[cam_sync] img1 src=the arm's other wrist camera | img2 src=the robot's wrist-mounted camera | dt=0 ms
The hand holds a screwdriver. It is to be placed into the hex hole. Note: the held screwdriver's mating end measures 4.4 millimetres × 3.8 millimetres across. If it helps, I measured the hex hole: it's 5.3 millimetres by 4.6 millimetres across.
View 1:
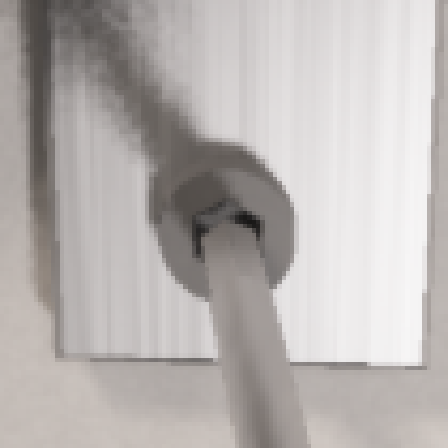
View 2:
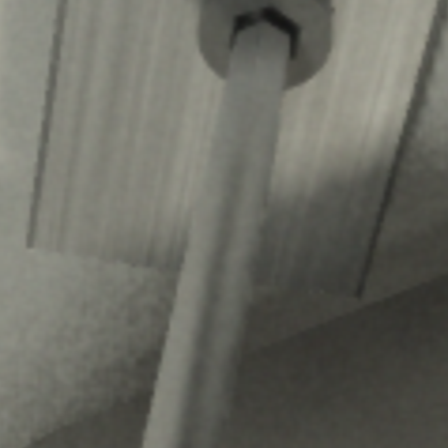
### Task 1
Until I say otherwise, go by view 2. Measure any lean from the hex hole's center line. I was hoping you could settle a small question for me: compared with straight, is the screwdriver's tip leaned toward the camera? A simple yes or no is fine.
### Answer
No
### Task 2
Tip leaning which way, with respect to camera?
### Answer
Away from the camera.
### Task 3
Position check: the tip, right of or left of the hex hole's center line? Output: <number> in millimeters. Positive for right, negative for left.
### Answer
-0.1
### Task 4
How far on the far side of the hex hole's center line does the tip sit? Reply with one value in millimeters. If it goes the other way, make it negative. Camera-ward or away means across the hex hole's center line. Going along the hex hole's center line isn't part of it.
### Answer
-0.2
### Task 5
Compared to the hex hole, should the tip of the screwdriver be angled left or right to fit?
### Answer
Left.
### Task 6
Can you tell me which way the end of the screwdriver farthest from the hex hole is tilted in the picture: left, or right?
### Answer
Left
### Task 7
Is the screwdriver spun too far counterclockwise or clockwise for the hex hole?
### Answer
Counterclockwise
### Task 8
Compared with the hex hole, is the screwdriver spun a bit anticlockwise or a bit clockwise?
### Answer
anticlockwise
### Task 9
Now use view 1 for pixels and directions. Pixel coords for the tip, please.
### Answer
[229, 247]
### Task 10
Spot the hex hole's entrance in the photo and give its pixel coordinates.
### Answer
[227, 238]
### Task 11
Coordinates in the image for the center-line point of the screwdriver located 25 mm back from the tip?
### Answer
[265, 409]
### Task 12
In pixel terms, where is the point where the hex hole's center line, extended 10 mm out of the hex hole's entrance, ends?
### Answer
[227, 283]
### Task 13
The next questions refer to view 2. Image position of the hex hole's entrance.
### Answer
[265, 37]
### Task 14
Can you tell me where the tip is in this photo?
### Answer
[263, 46]
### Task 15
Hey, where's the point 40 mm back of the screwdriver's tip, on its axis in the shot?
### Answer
[193, 395]
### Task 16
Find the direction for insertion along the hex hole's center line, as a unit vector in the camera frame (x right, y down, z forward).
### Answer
[0.03, -0.70, 0.71]
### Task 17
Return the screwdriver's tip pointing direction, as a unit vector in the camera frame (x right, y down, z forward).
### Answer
[0.10, -0.61, 0.78]
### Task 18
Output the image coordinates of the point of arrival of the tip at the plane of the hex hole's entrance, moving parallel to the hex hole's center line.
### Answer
[264, 35]
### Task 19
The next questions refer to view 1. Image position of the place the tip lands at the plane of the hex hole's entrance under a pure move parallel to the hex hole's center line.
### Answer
[229, 241]
